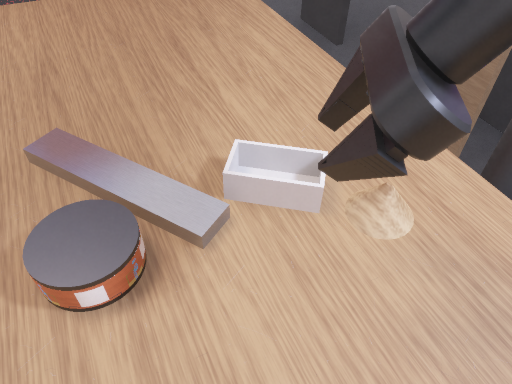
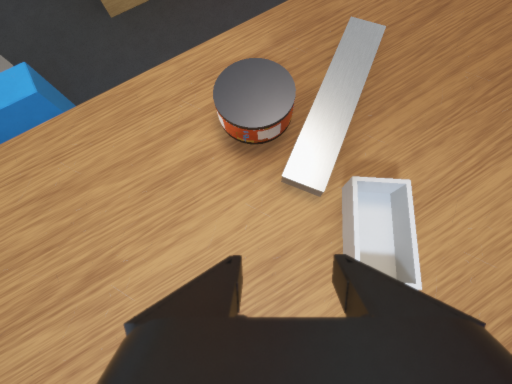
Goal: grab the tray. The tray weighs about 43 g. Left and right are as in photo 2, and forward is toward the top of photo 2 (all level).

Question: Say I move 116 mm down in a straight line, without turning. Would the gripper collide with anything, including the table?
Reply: No
